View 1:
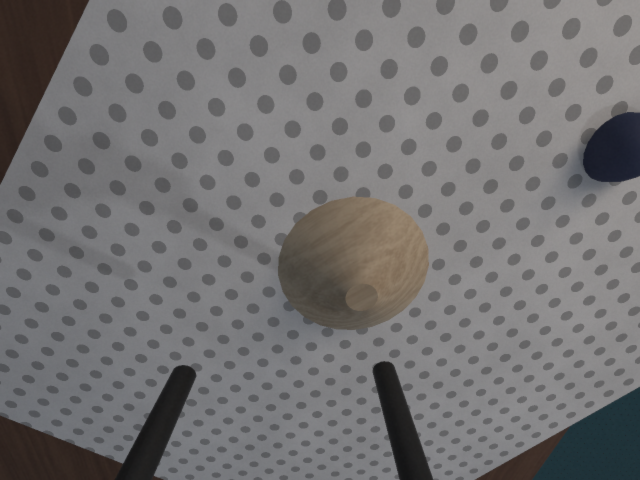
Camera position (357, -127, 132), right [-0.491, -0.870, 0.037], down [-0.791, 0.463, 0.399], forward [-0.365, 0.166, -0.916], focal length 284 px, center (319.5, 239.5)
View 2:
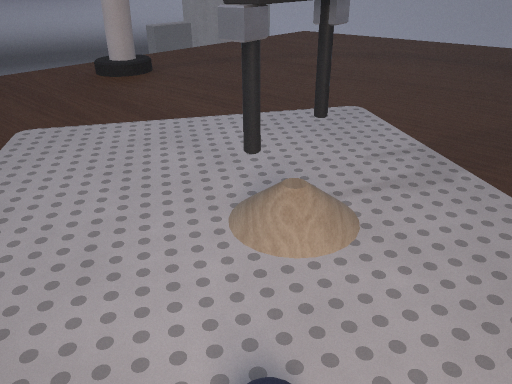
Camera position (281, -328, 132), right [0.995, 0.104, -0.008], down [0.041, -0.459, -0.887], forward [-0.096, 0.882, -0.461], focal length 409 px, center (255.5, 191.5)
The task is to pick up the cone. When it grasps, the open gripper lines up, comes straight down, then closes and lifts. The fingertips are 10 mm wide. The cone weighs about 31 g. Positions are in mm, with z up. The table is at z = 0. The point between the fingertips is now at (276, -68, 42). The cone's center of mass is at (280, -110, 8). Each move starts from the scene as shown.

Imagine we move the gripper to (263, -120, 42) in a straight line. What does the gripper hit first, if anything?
Nothing

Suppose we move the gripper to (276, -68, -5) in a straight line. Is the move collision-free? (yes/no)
no

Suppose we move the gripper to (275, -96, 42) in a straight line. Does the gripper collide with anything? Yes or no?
No
